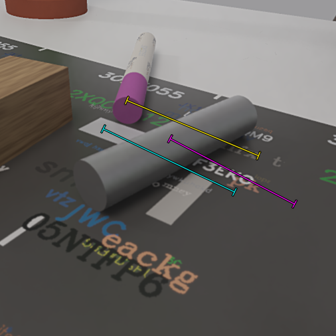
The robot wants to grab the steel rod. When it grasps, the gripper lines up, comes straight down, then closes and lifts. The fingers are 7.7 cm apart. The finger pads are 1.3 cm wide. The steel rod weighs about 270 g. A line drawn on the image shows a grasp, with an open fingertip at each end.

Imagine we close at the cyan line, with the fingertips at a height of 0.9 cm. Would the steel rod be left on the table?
No
